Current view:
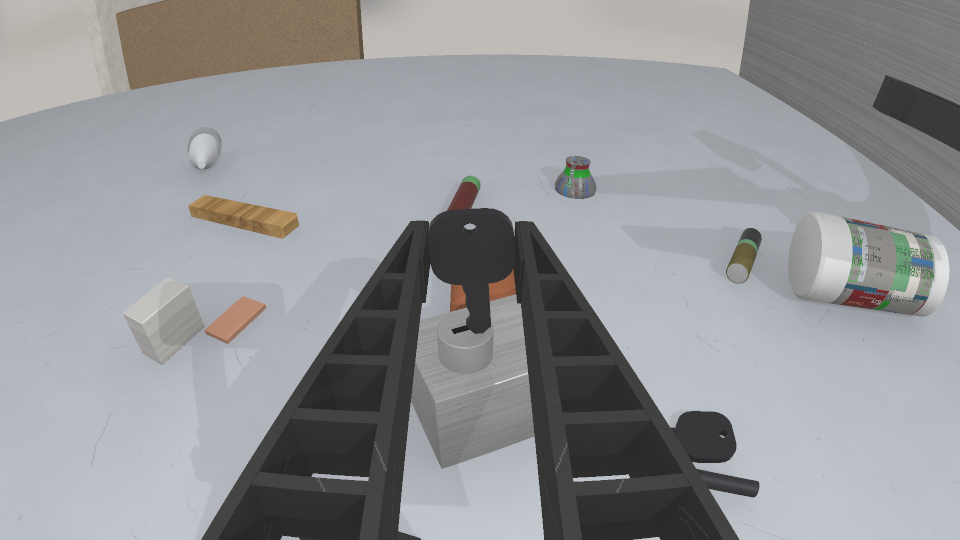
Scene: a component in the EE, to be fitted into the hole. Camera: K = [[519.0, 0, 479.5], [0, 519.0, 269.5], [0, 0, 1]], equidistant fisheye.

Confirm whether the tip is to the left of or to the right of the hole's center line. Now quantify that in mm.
4.5 mm right

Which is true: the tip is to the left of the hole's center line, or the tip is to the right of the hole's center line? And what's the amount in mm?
4.5 mm right

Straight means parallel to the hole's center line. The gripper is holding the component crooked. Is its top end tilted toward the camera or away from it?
toward

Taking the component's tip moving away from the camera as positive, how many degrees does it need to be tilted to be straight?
-2°

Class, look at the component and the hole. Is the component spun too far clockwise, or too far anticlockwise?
clockwise

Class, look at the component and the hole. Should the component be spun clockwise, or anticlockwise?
anticlockwise

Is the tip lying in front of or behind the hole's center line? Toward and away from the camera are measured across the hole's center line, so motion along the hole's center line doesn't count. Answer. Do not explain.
in front

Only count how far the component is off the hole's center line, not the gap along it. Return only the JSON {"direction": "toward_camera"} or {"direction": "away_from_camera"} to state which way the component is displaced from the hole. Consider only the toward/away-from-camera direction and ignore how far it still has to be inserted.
{"direction": "toward_camera"}

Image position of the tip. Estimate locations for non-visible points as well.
[478, 331]

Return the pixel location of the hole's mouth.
[465, 328]

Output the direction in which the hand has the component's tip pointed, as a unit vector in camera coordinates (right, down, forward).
[0.06, 0.79, 0.61]

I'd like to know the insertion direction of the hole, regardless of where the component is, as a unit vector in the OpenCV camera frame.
[0.00, 0.82, 0.58]

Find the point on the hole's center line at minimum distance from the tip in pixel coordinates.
[465, 327]

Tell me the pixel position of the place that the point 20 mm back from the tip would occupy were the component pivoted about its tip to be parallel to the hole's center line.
[478, 283]

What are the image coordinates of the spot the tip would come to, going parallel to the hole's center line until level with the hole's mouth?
[478, 332]
